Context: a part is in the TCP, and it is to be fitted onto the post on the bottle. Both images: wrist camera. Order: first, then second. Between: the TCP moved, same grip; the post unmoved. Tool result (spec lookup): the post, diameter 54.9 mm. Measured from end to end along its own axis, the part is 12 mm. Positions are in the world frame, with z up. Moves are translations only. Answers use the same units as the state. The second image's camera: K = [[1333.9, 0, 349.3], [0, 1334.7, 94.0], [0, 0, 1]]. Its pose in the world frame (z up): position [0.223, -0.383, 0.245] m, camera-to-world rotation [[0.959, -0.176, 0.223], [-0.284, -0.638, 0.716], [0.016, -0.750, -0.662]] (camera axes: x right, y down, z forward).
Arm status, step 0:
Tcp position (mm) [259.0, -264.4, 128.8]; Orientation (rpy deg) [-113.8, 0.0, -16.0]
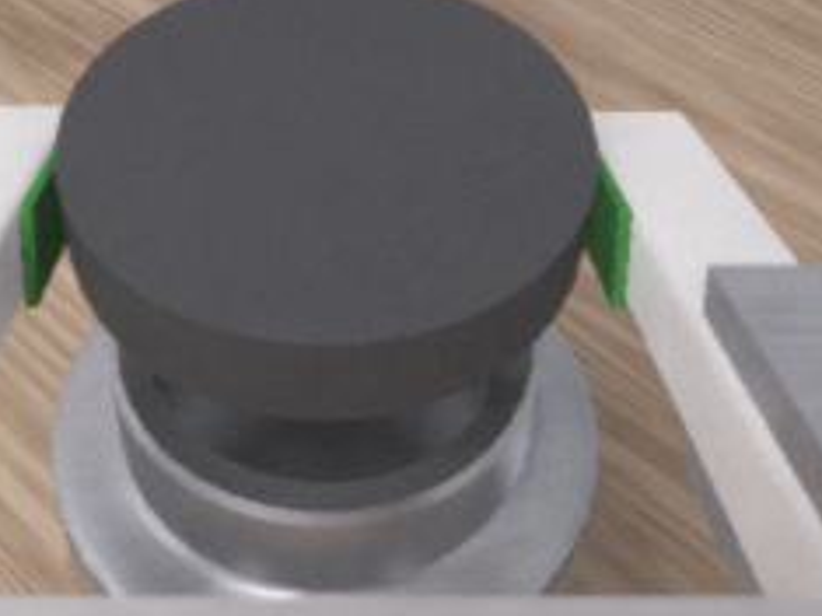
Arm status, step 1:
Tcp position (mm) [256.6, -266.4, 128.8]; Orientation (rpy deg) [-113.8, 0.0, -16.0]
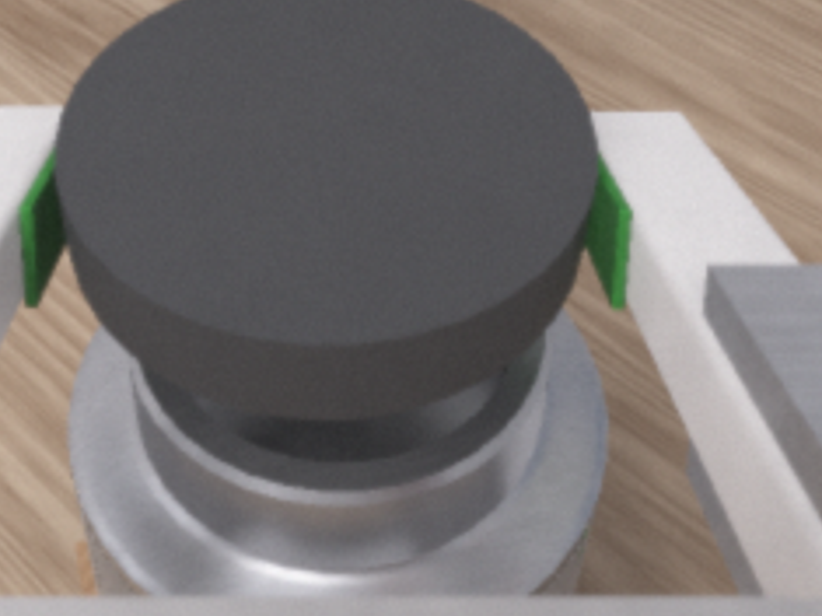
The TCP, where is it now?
[256.6, -266.4, 128.8]
